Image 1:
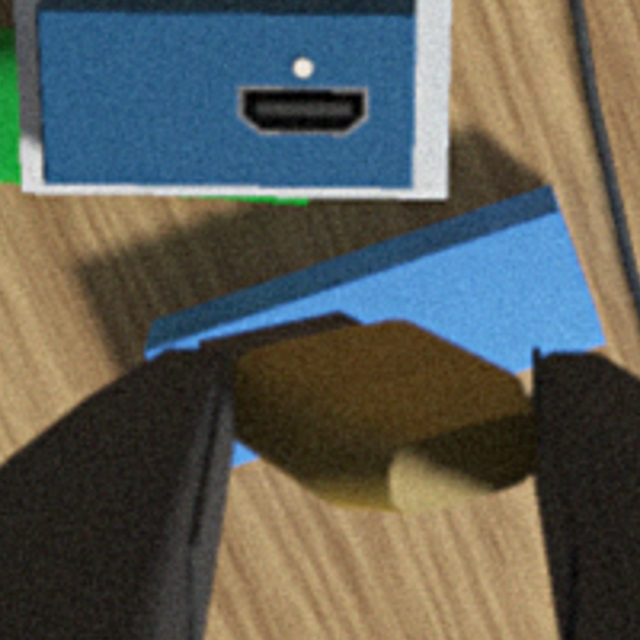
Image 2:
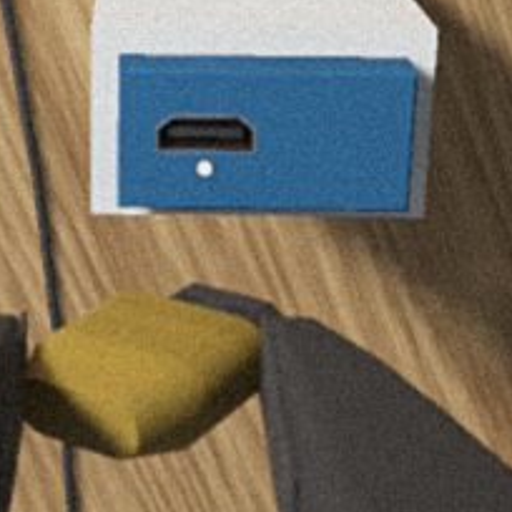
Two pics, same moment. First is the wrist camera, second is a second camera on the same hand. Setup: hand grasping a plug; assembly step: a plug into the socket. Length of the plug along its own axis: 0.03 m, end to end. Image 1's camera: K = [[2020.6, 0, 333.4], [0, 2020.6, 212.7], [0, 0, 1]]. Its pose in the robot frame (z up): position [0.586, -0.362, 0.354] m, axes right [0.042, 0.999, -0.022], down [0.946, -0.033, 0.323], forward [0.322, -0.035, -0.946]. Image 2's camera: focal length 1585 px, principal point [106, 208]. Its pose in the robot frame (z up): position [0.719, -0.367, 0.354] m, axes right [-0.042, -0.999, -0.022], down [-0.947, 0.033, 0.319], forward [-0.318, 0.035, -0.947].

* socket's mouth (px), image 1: [303, 111]
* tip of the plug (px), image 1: [269, 348]
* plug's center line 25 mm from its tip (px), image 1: [433, 443]
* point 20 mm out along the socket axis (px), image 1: [296, 160]
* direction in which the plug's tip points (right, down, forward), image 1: [-0.53, -0.23, 0.82]
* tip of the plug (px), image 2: [232, 309]
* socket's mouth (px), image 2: [205, 133]
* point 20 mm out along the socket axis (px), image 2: [210, 173]
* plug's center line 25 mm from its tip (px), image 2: [103, 400]
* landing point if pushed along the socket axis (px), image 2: [207, 129]
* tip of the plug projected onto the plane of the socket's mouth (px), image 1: [300, 116]
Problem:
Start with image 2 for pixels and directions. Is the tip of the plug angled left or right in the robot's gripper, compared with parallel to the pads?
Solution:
right
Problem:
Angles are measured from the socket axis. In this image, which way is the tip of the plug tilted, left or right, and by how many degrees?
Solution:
Right, 33 degrees
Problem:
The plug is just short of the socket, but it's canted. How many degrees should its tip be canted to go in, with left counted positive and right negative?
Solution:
+33°
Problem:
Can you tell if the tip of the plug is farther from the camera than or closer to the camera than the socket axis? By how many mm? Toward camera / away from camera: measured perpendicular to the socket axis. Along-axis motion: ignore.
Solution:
closer, 1 mm
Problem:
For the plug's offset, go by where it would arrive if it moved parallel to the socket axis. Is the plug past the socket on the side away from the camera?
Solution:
No
